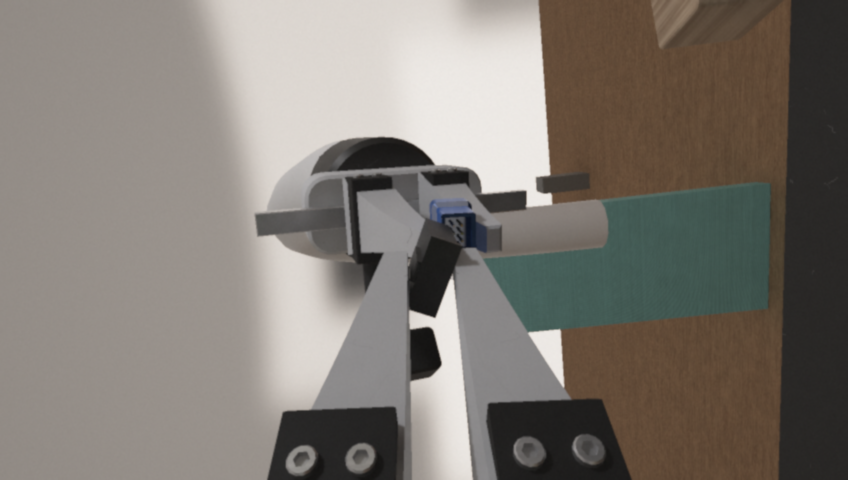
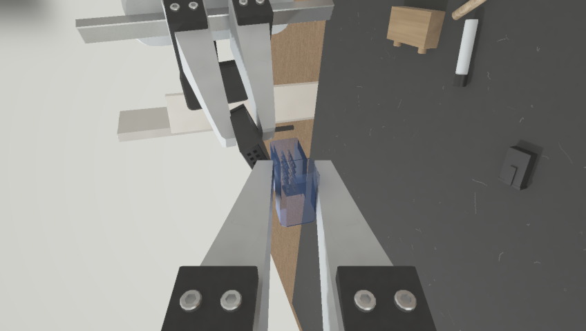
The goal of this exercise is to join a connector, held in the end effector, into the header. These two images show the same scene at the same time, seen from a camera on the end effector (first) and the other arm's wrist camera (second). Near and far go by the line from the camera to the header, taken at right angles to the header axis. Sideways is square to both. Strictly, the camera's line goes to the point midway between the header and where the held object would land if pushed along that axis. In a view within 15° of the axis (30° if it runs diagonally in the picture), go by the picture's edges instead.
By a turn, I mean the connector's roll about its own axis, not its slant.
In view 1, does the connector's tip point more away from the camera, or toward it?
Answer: Away

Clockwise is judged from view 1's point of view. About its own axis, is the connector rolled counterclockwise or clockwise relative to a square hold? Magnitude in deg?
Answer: Clockwise, 22 degrees

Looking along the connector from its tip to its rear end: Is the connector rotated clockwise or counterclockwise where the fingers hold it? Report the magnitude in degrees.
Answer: Counterclockwise, 22 degrees

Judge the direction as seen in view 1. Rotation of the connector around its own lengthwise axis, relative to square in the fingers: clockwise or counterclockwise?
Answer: Clockwise

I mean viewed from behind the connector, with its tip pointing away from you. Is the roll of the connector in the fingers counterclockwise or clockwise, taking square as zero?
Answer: Clockwise
